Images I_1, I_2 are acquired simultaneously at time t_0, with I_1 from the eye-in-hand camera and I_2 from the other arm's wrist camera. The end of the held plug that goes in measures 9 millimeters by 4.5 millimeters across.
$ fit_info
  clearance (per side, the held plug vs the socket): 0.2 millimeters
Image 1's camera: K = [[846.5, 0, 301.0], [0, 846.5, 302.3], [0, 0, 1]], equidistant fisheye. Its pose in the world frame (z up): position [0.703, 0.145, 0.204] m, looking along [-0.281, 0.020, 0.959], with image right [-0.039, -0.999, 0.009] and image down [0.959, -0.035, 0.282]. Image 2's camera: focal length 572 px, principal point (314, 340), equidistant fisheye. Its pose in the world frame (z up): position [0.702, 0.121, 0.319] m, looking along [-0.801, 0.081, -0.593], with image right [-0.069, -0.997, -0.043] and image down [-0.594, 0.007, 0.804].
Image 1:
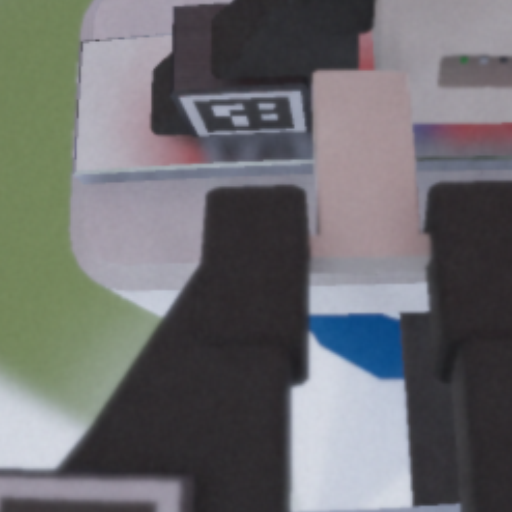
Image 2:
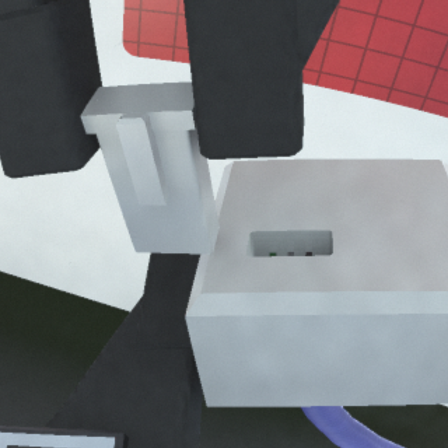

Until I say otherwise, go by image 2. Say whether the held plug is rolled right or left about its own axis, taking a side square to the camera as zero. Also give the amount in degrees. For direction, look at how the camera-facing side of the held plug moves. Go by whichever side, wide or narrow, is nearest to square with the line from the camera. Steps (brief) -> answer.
Across its tip, its midline runs from (139, 239) to (216, 241)
Square to the camera, that would run from (138, 251) to (216, 229)
So it's rolled about 24° left
Final answer: Left, 24°
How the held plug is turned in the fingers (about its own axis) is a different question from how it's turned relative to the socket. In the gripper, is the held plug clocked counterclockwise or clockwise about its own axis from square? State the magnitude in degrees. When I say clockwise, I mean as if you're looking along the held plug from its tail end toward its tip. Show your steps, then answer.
Across its tip, its midline runs from (139, 239) to (216, 241)
Square in the fingers, that would run from (139, 241) to (217, 239)
So it's rolled about 4° clockwise
Final answer: Clockwise, 4°
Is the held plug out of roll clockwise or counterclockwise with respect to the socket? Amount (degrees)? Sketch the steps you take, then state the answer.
Across its tip, its midline runs from (139, 239) to (216, 241)
Matched to the socket, that would run from (139, 241) to (217, 239)
So it's rolled about 4° clockwise
Final answer: Clockwise, 4°
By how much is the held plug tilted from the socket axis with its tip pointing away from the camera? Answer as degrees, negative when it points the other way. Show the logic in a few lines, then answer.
Tip at (177, 240)
10 mm back along its center line: (159, 170)
If it were straight, that would be at (162, 160)
The difference has a component of 8.2 px toward the camera
At about 4.43 px/mm, that's 8.2 / 4.43 = 1.9 mm
Its tail end leans asin(1.9 / 10) = 11° that way, so its tip points away from the camera
Final answer: 11
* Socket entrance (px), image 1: (486, 71)
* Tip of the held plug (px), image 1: (359, 80)
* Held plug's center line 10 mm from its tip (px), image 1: (364, 175)
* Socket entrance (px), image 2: (290, 242)
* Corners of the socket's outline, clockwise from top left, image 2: (249, 231), (332, 230), (333, 255), (245, 257)
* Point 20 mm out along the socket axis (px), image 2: (281, 67)
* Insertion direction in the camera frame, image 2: [0.02, 0.71, 0.71]
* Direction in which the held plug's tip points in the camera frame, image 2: [0.01, 0.56, 0.83]
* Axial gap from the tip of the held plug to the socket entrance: 0.9 mm
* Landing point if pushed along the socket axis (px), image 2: (178, 246)
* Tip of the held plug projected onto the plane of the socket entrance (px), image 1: (358, 73)
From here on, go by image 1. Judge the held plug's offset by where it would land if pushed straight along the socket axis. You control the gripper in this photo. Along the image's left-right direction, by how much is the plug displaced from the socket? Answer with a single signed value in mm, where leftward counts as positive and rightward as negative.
+12.4 mm
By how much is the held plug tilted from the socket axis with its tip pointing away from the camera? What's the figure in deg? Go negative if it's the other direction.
-11
